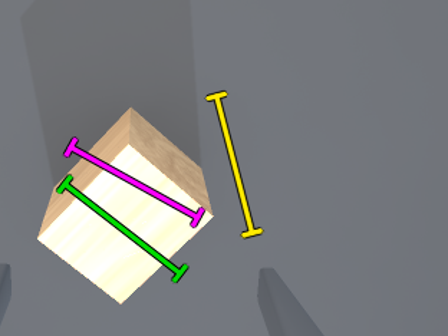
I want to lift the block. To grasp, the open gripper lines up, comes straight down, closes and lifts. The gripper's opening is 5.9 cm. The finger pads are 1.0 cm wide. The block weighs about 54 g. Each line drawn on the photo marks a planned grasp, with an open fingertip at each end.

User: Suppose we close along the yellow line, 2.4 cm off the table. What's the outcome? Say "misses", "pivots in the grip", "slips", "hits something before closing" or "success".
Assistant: misses
